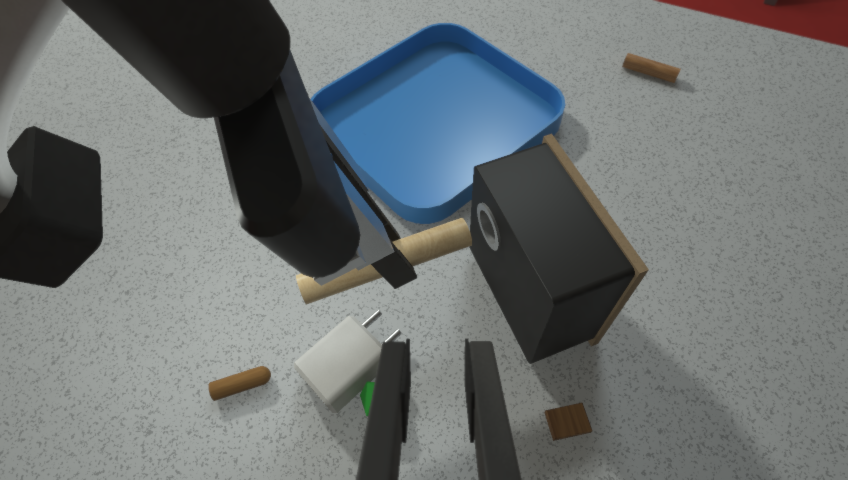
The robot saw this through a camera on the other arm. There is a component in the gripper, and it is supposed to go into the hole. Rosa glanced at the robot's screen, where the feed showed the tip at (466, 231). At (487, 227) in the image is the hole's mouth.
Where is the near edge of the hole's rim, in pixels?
(492, 225)
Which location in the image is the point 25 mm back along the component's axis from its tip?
(425, 246)
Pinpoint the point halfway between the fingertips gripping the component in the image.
(397, 261)
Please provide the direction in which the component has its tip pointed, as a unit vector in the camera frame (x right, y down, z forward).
[0.93, -0.33, 0.16]
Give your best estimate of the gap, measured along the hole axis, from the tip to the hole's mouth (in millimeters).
14
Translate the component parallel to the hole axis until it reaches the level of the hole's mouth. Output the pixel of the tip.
(487, 224)
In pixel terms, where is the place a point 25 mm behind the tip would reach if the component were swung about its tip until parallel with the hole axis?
(425, 246)
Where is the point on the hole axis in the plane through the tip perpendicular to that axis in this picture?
(466, 234)
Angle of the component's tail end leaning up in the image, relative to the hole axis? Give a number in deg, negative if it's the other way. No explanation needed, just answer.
0
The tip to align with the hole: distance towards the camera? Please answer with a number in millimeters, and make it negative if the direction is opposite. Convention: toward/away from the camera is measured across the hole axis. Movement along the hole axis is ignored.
-3
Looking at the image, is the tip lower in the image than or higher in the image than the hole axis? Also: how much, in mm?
2 mm higher
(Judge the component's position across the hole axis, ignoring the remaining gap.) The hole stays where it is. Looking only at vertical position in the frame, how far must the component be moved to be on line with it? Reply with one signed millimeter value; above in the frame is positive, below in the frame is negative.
-2 mm
